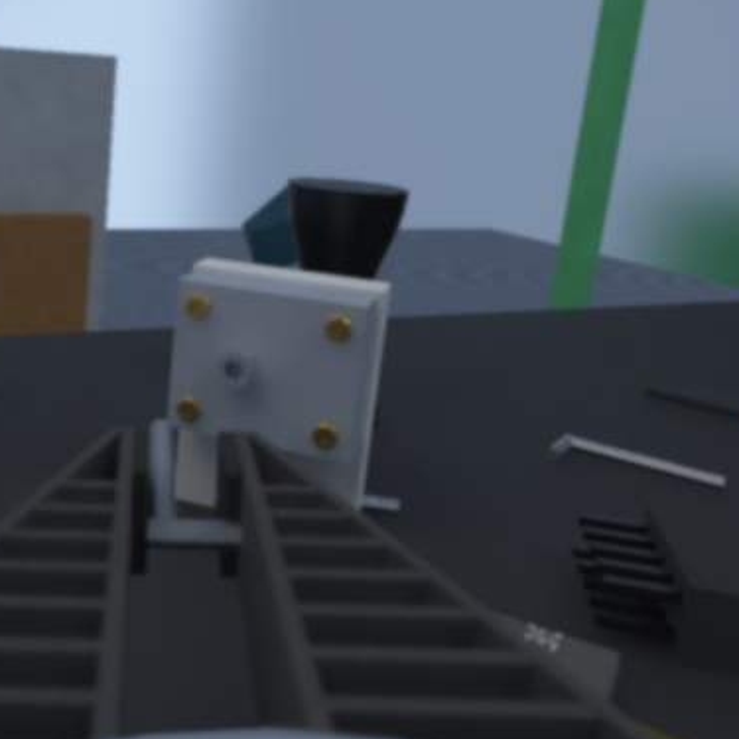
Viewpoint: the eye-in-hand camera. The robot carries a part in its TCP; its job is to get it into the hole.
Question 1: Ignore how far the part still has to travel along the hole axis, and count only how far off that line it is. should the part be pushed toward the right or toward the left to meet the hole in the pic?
toward the right

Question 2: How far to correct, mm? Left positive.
-1 mm

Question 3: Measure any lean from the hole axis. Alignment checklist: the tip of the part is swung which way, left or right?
left
